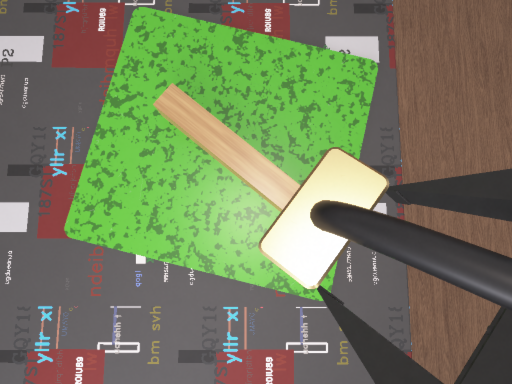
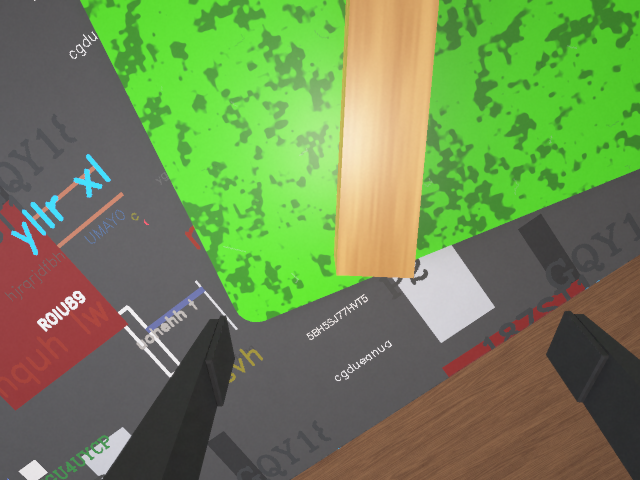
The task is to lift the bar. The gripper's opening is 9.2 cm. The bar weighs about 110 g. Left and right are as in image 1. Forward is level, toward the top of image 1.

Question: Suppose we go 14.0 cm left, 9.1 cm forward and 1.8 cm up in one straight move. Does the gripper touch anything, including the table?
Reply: No.
